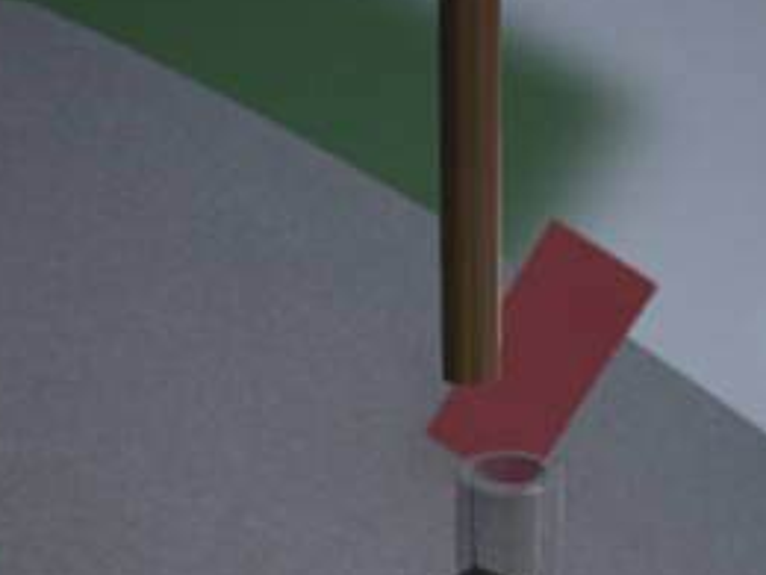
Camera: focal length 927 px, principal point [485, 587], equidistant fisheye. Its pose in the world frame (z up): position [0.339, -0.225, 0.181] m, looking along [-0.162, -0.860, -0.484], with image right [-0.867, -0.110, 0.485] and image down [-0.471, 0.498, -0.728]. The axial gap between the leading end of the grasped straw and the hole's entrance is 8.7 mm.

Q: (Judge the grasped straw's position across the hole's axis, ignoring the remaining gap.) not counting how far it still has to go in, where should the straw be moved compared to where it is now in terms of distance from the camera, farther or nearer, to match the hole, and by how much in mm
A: nearer, 3 mm
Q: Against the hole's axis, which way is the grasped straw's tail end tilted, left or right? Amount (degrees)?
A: 0°
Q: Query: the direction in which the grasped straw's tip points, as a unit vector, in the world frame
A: [-0.49, 0.00, -0.87]
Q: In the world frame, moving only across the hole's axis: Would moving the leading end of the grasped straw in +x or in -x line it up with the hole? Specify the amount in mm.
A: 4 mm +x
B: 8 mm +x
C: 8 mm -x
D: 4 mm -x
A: D
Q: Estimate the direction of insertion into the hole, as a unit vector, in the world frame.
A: [-0.49, 0.00, -0.87]
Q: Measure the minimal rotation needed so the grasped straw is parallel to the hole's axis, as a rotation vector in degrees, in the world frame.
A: [0, 0, 0]
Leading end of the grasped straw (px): [470, 376]
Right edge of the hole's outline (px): [545, 469]
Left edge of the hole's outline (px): [472, 469]
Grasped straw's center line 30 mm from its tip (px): [469, 67]
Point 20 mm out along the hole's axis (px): [511, 269]
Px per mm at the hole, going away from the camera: 3.9
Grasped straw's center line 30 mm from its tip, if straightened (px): [469, 67]
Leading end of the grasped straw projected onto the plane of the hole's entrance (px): [471, 458]
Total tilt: 0°
